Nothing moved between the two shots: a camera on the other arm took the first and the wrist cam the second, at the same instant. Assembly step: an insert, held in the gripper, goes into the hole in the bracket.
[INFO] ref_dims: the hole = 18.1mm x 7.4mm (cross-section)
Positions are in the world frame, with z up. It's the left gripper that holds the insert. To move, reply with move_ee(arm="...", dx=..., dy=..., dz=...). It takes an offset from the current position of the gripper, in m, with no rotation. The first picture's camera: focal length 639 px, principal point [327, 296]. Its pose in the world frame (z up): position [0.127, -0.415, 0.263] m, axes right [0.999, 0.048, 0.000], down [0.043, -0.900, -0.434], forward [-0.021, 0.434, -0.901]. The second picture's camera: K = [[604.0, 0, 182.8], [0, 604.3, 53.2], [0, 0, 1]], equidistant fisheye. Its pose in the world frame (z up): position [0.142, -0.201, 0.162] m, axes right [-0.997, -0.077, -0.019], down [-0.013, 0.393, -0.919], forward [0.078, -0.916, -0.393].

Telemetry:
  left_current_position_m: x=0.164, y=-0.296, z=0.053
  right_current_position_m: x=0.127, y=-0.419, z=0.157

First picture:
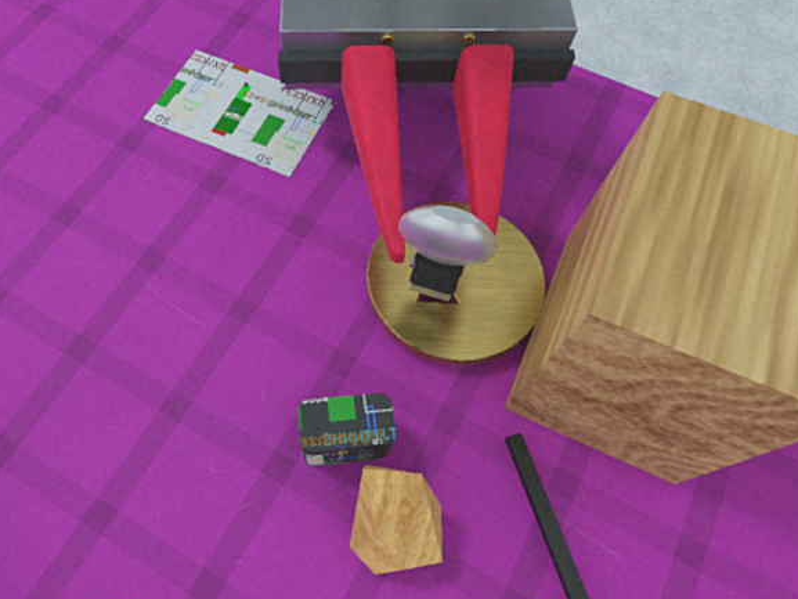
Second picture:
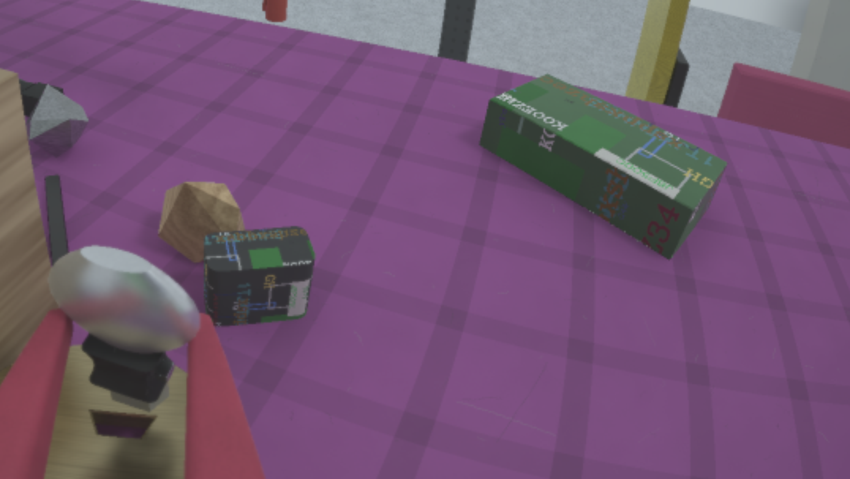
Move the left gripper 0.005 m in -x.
move_ee(arm="left", dx=-0.005, dy=0.000, dz=0.000)
